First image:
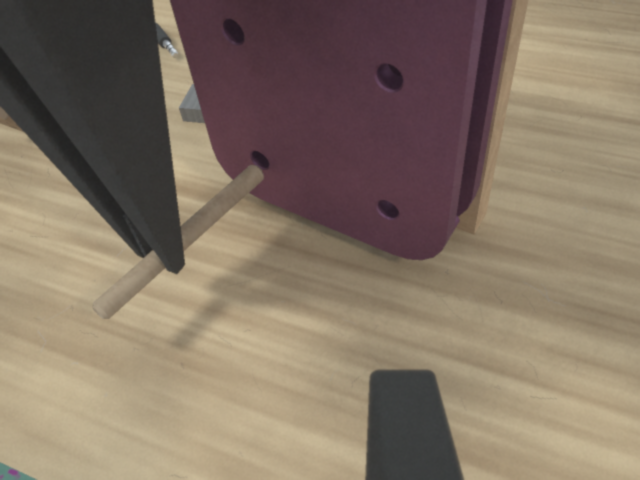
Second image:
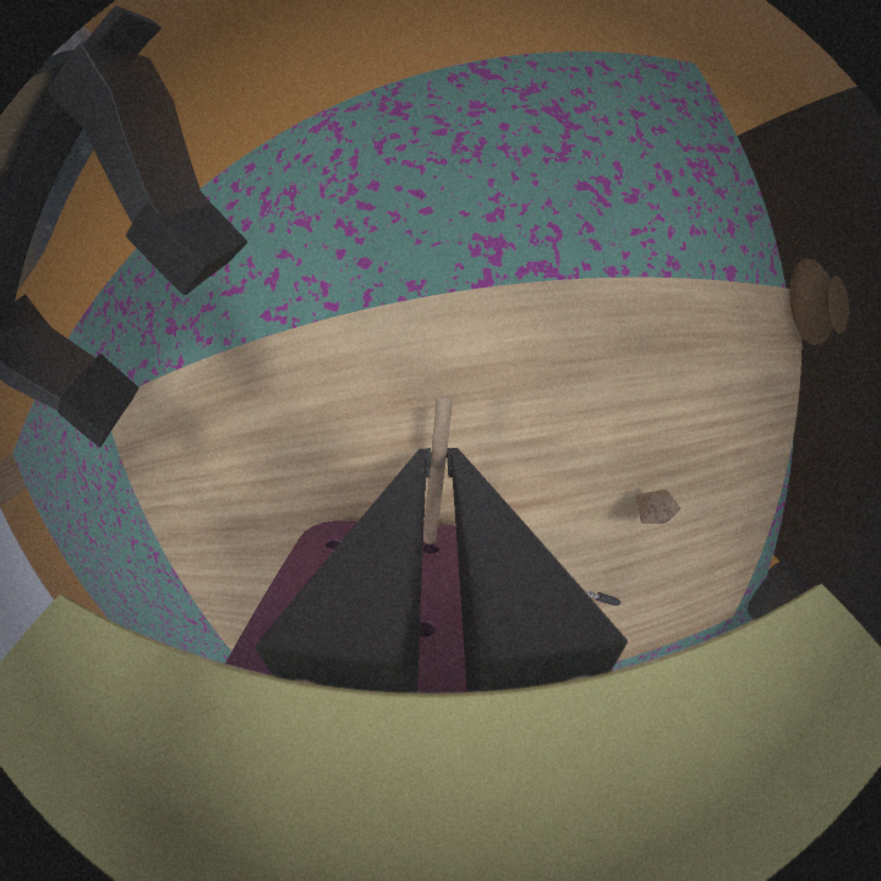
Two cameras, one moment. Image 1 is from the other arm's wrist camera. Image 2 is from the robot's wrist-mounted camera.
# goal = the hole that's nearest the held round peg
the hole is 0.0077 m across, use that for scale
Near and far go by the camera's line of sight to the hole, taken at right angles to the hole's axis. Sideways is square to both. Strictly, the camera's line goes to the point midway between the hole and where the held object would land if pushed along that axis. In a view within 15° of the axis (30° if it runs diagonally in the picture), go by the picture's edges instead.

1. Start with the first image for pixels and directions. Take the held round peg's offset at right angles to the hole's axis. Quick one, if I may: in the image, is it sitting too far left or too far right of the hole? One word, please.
right

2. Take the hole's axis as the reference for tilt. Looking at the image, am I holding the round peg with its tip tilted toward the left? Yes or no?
No

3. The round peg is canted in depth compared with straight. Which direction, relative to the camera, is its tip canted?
Toward the camera

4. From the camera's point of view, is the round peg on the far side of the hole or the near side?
The far side
